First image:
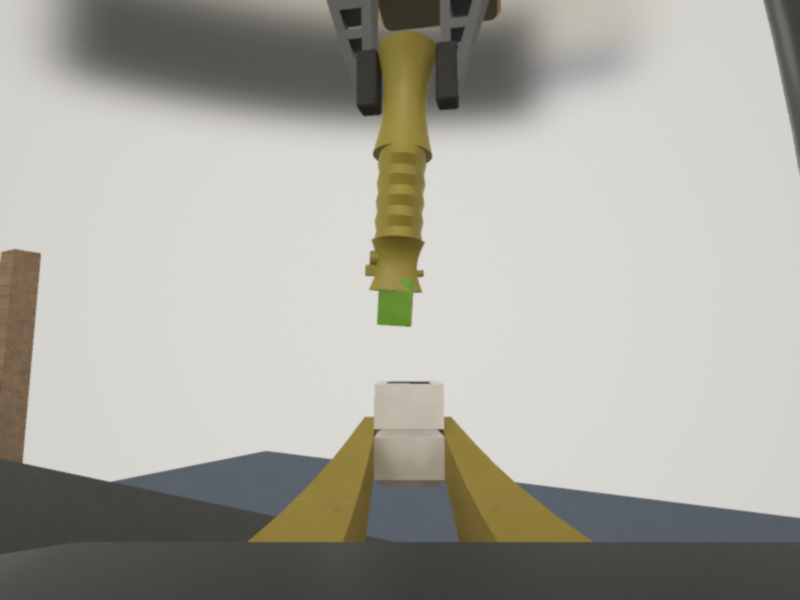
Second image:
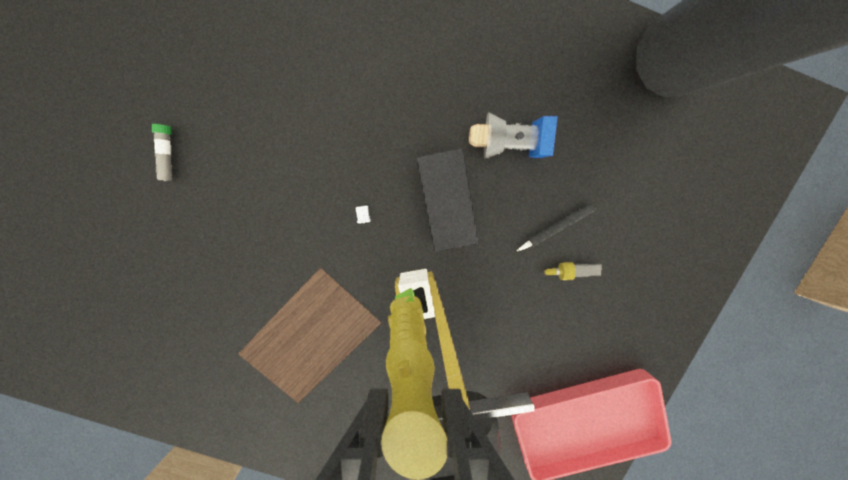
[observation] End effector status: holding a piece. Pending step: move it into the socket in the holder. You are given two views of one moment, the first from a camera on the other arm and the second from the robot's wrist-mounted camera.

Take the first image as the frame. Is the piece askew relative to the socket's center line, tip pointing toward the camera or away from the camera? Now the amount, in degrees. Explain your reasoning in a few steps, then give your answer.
If it were straight, the piece would be seen about 94° from end-on
It's seen about 88° from end-on
Its rear end leans 94 - 88 = 6° toward the camera, so its tip points away from the camera
Final answer: away, 6 degrees

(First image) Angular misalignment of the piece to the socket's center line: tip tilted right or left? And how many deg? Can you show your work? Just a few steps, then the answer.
Tip at (393, 325)
50 mm back along its center line: (403, 146)
If it were straight, that would be at (393, 152)
The difference has a component of 9.2 px right
At about 3.52 px/mm, that's 9.2 / 3.52 = 2.6 mm
Its rear end leans asin(2.6 / 50) = 3° that way, so its tip points left
Final answer: left, 3 degrees

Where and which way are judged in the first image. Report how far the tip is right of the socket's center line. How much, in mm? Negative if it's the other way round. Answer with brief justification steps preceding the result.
Tip at (393, 325), socket at (408, 382)
Gap along the axis ≈ 15.4 mm
Pushed straight in, it lands at (393, 381)
Its miss has a component of 14.8 px left
Scale that way ≈ 3.74 px/mm
Offset = 14.8 / 3.74 = 4.0 mm
Final answer: -4.0

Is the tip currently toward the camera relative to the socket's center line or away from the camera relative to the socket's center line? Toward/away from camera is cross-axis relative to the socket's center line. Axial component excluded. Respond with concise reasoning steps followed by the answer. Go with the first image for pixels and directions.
The first image: tip at (393, 325), socket at (408, 382)
The second image: tip at (406, 301), socket at (416, 301)
Let g be the gap along the axis, d the offset away from the first image's camera, and s the offset to the right in the first image
s ≈ -4.0 mm
In the first image it looks 15.7 mm out along the axis: 1.0 g + 0.04 d = 15.7
In the second image it looks 0.3 mm out along the axis: 0.39 g - 0.9 d - 0.18 s = 0.3
Solving: g = 15.4 mm, d = 7.1 mm
Final answer: away
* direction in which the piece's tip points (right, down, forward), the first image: [-0.05, 1.00, -0.02]
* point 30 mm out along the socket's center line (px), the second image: (416, 327)
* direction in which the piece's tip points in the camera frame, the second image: [-0.06, -0.26, 0.96]
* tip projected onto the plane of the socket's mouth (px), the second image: (407, 290)

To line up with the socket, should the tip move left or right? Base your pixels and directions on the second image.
right

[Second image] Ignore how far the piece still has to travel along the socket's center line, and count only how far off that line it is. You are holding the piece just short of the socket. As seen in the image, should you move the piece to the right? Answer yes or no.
Yes
